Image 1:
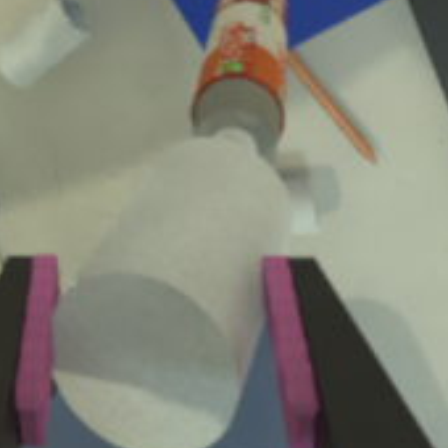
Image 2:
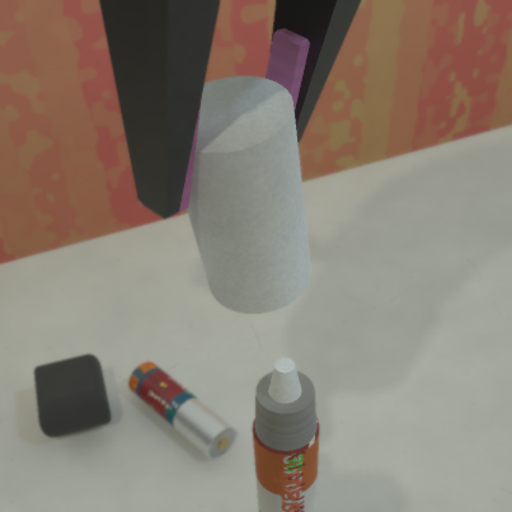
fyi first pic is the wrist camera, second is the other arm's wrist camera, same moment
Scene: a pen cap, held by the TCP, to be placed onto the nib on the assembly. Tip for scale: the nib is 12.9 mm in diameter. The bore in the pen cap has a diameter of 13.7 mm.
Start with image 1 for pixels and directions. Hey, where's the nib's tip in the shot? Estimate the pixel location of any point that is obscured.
(230, 171)

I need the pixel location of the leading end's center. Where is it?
(216, 208)

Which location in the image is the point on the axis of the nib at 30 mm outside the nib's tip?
(215, 295)

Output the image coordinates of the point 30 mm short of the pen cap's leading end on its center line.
(142, 359)

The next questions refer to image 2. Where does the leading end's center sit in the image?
(259, 276)

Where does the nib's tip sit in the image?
(284, 365)

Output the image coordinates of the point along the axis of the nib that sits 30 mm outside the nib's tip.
(282, 233)

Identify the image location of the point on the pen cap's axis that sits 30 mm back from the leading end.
(228, 119)

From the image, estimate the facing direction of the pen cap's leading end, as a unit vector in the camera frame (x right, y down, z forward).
[0.15, 0.59, 0.79]

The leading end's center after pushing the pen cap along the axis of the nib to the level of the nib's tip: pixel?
(263, 356)

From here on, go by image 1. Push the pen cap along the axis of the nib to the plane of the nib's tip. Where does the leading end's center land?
(226, 139)

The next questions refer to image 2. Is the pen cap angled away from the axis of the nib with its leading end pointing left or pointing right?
Right

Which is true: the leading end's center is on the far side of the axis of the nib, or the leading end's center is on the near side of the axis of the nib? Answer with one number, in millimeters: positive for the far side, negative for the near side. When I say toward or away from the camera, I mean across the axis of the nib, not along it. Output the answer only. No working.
2.5

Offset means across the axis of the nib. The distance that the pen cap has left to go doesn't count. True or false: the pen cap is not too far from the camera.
False

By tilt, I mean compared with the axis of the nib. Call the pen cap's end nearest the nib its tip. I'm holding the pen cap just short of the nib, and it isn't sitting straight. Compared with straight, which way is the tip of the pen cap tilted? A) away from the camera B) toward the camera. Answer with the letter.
A
